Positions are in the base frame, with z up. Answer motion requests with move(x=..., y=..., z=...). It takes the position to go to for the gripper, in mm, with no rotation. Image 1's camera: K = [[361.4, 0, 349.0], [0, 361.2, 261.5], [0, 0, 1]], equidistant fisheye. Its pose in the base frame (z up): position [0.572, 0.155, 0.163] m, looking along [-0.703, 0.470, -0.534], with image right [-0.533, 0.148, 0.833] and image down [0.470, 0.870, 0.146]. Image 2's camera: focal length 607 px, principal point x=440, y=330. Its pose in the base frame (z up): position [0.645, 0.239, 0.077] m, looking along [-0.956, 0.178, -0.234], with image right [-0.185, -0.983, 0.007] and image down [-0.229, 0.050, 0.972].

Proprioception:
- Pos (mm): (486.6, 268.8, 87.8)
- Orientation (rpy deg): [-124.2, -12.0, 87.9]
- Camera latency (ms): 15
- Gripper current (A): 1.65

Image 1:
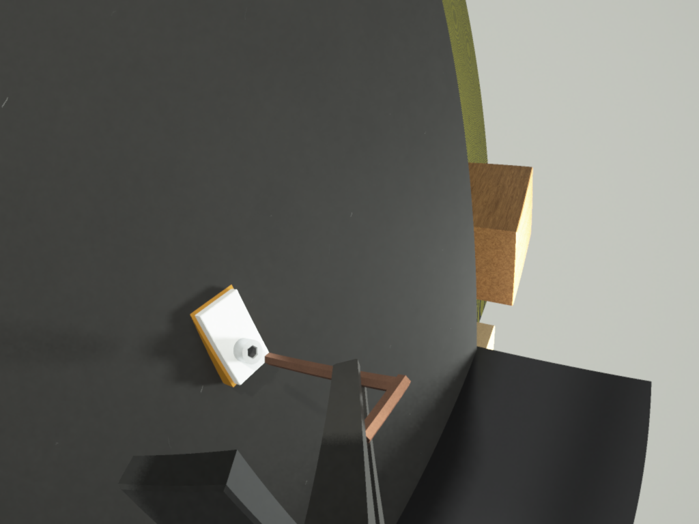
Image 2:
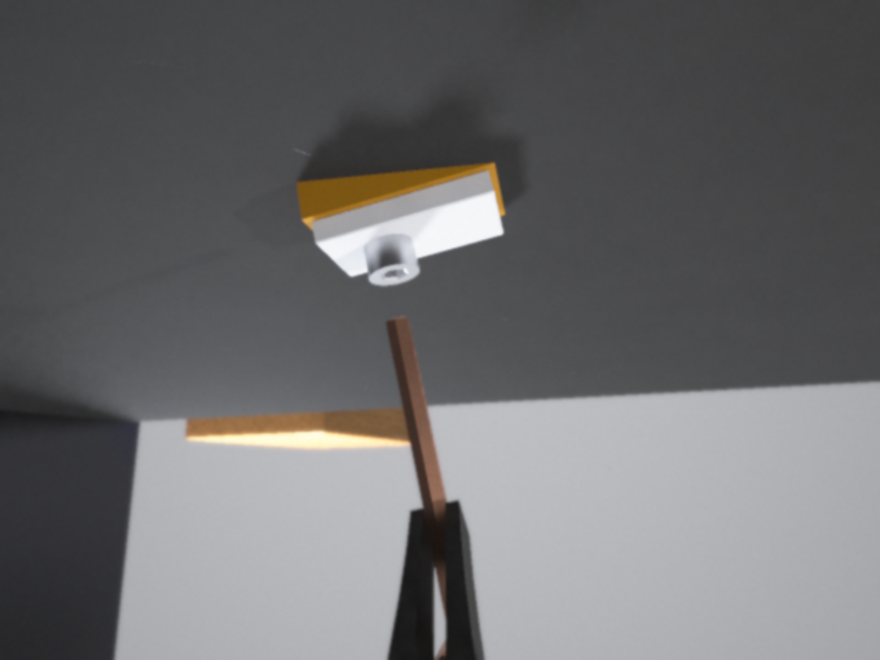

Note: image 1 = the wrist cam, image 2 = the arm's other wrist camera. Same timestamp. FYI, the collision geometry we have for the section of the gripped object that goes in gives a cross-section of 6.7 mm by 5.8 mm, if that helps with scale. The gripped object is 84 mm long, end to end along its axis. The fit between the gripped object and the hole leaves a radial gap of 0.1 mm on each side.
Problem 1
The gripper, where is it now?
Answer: (486.6, 268.8, 87.8)
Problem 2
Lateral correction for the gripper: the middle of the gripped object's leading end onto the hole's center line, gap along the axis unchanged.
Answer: move(x=486.3, y=267.1, z=87.4)
